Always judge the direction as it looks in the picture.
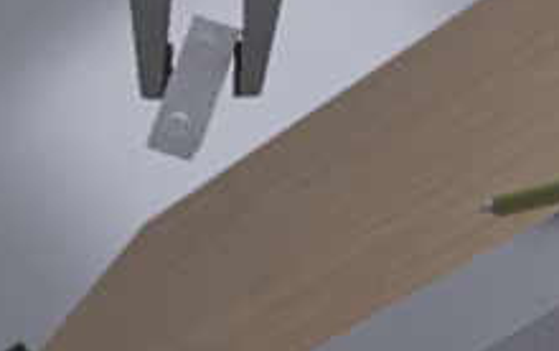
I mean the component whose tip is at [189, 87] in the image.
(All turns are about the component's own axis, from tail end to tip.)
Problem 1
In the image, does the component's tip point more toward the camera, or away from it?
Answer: Toward
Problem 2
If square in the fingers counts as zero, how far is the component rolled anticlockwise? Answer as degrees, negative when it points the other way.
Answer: -18
